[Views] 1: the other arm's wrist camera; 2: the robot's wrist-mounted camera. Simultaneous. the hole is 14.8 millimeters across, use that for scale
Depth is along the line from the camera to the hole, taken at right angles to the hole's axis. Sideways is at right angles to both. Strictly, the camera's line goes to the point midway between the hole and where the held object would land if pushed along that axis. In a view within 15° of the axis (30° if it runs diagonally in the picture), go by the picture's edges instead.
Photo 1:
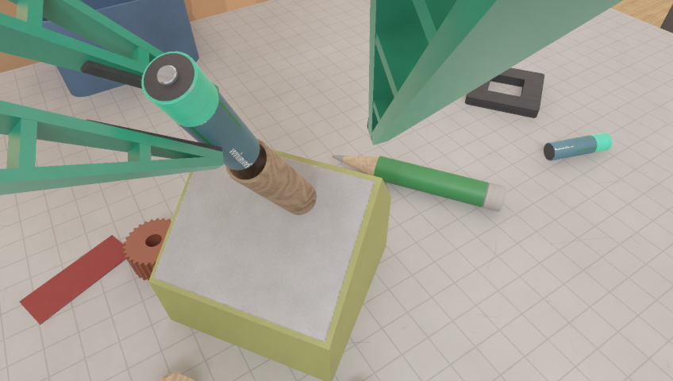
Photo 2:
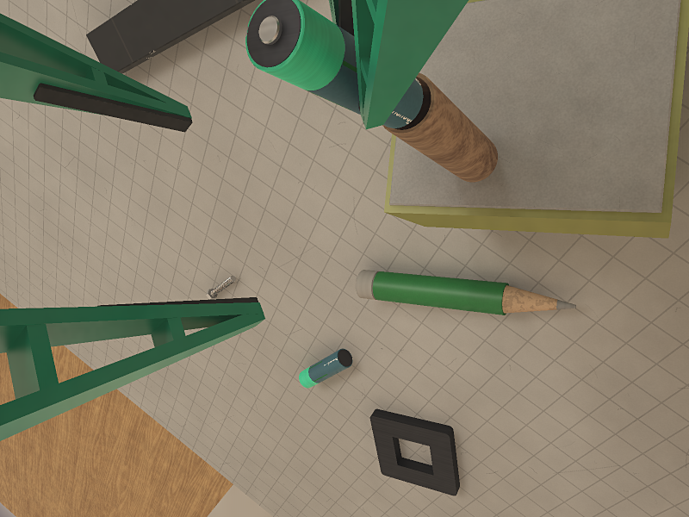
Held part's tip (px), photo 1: (240, 150)
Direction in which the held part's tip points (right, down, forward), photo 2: [0.54, 0.01, 0.84]
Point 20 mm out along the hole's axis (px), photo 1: (221, 141)
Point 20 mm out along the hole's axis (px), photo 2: (371, 75)
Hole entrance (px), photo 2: (405, 102)
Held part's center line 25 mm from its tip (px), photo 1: (210, 120)
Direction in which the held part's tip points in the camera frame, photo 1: [0.13, 0.27, 0.95]
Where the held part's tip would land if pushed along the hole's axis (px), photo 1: (246, 155)
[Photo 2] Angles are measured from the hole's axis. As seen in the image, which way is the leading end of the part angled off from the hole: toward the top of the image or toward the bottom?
top
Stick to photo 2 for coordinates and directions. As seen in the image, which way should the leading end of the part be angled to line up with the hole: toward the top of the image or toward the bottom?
bottom
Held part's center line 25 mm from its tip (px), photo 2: (346, 72)
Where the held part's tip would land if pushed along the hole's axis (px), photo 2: (407, 107)
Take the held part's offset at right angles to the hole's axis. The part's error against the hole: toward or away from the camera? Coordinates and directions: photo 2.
Toward
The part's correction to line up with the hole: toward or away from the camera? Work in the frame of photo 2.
Away
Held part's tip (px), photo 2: (398, 100)
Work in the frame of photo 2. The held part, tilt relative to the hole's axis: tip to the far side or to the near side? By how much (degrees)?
0 degrees
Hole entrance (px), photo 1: (247, 159)
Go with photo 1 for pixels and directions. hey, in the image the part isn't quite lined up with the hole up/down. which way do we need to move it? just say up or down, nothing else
down
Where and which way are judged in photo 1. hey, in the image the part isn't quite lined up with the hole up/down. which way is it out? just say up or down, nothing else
up
